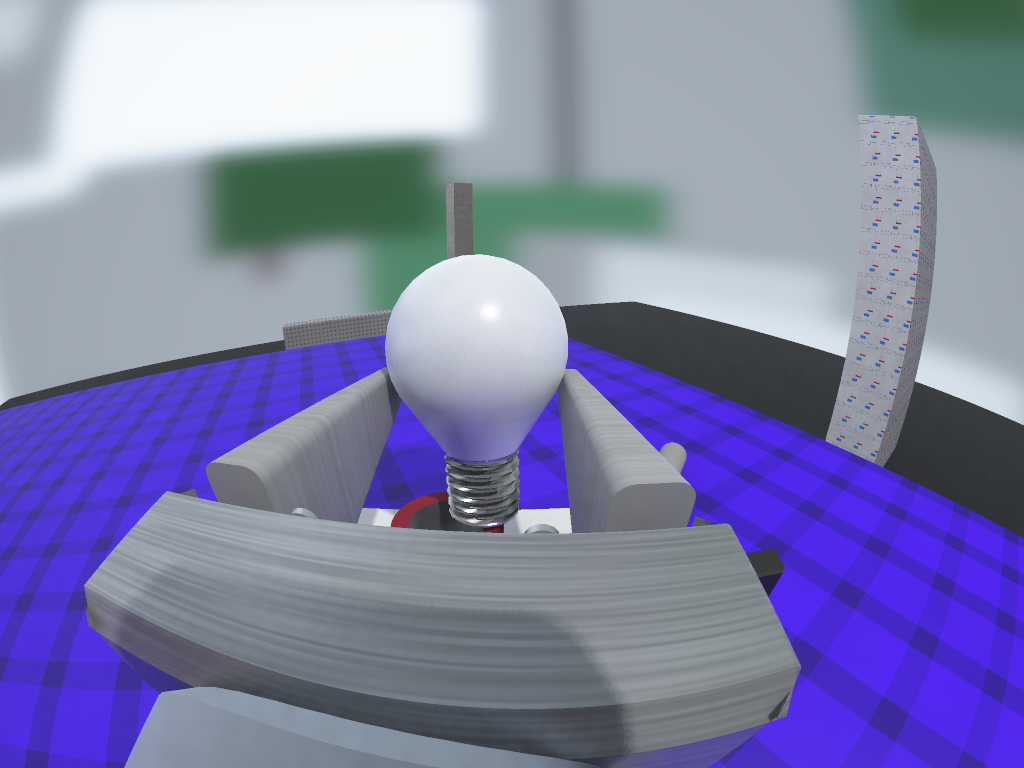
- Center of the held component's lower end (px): (484,510)
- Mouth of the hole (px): (446,523)
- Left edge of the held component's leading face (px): (452,512)
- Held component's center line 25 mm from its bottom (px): (481,447)
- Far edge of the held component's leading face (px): (482,494)
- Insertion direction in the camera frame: [0.00, 0.94, 0.34]
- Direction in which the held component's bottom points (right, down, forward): [0.02, 0.97, 0.24]
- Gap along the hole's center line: 1.3 mm
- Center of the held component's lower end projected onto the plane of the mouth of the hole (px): (484,512)

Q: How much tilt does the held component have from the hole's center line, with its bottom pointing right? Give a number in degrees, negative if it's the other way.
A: 0

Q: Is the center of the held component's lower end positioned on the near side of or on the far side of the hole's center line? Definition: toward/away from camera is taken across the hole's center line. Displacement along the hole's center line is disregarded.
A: Far side

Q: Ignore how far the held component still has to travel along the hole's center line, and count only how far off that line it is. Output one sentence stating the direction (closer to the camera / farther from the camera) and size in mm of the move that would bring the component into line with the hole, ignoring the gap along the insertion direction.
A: Move it 4.5 mm closer to the camera.

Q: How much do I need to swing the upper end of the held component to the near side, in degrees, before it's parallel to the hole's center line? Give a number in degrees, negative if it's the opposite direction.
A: 6
